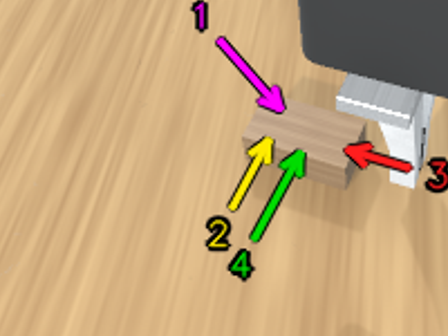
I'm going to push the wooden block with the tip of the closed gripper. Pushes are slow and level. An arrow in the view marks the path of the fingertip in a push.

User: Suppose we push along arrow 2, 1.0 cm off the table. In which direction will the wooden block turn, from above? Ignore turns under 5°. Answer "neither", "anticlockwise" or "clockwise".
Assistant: clockwise
